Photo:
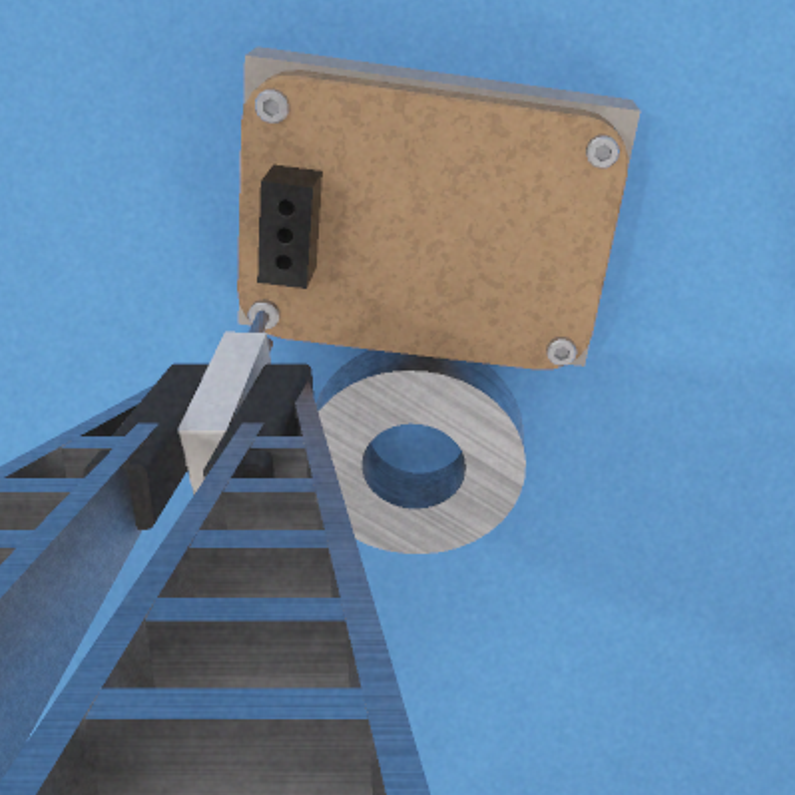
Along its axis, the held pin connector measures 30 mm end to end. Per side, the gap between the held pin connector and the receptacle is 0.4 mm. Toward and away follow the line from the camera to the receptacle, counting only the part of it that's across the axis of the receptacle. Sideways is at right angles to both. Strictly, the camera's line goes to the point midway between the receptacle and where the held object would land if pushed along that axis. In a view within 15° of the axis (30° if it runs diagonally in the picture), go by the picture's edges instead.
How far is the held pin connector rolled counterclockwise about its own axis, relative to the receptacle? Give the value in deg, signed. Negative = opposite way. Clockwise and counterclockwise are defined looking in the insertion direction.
8
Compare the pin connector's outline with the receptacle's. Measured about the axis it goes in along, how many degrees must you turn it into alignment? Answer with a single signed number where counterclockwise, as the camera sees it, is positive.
-8 degrees
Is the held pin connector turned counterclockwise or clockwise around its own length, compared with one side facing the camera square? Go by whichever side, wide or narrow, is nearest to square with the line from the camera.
counterclockwise
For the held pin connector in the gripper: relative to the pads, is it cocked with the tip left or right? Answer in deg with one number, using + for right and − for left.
1
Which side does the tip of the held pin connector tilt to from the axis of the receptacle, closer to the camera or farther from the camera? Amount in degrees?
closer, 6°
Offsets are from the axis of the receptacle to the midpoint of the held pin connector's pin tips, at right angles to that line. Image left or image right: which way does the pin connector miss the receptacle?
Image right
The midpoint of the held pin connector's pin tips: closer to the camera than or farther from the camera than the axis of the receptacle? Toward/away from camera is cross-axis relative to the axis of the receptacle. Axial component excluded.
farther
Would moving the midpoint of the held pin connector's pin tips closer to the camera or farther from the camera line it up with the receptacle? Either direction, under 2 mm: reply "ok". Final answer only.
closer
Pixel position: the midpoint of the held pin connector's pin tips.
[267, 342]
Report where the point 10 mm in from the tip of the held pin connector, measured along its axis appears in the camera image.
[251, 381]
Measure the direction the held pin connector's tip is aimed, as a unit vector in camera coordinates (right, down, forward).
[0.02, -0.52, 0.86]
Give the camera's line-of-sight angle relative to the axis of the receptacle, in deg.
25°
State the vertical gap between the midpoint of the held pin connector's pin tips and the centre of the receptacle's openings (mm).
16.6 mm
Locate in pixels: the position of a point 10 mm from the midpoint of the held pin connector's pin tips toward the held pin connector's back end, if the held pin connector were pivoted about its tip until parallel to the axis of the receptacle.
[251, 375]
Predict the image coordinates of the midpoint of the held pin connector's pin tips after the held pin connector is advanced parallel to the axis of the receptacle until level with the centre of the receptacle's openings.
[288, 297]
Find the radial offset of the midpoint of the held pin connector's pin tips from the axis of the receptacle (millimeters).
11.6 mm
